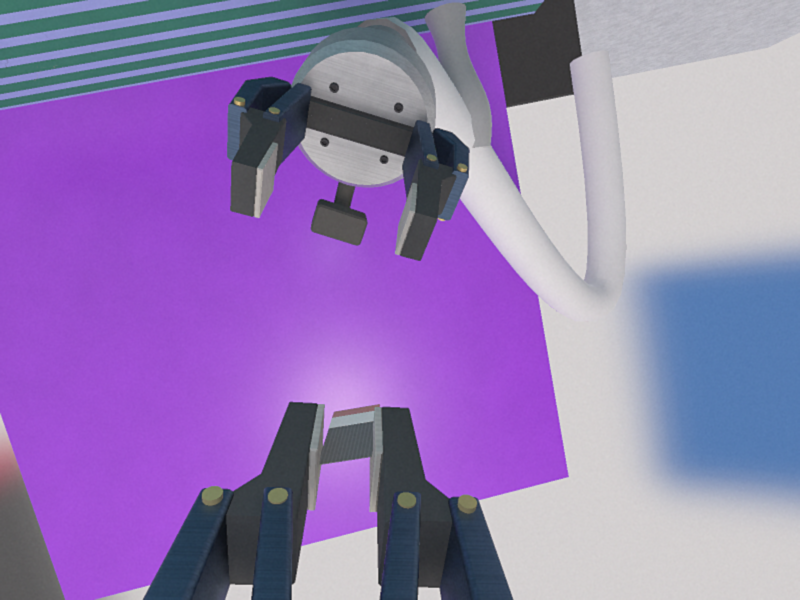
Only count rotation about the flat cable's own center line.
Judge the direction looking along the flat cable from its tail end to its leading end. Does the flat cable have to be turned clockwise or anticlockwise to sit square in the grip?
Clockwise
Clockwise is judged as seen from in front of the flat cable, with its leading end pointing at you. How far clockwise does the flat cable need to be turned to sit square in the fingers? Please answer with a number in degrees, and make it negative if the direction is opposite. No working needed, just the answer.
-18
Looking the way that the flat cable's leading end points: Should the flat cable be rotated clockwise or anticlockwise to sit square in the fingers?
Clockwise
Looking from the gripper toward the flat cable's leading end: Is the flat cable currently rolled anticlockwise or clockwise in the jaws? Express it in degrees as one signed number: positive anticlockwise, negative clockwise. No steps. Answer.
18
